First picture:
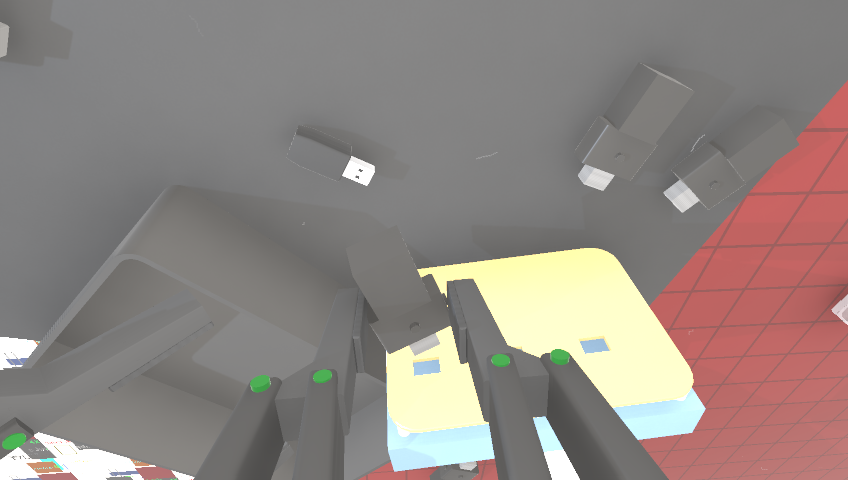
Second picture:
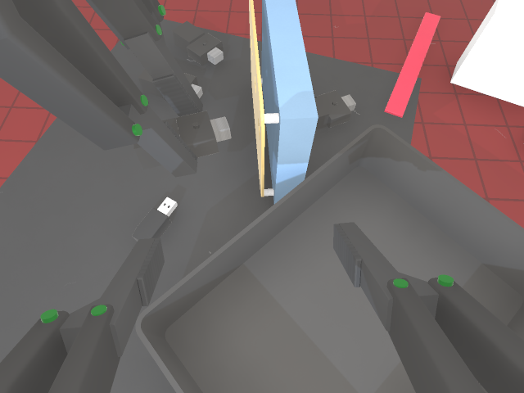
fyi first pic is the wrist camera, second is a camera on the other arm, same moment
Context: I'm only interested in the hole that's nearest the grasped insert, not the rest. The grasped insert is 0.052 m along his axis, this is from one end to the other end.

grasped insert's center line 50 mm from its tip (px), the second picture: (141, 147)
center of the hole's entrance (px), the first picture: (426, 366)
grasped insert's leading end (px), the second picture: (228, 127)
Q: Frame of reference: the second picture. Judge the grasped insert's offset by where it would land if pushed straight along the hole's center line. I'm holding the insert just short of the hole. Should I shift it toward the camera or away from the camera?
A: I should shift it away from the camera.
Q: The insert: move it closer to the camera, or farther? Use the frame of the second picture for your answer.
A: Farther
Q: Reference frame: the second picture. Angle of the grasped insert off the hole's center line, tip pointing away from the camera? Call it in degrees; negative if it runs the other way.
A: 8
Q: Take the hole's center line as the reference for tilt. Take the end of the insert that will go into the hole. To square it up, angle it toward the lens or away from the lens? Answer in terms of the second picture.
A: Toward the lens
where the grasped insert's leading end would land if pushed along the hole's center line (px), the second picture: (259, 125)
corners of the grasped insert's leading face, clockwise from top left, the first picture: (410, 342), (434, 331), (440, 344), (415, 356)
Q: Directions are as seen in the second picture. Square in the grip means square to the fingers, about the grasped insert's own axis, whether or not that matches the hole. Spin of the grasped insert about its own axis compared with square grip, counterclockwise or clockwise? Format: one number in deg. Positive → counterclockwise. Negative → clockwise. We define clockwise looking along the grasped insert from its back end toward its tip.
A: 12
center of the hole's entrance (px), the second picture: (259, 129)
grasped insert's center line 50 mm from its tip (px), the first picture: (377, 253)
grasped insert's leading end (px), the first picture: (425, 343)
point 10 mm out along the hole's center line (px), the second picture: (242, 130)
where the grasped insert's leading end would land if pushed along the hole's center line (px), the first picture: (428, 369)
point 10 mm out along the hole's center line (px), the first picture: (424, 351)
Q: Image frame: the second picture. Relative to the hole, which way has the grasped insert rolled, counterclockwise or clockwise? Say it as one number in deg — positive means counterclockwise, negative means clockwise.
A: 12
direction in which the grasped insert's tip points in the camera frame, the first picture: [0.31, 0.73, 0.61]
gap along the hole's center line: 18 mm
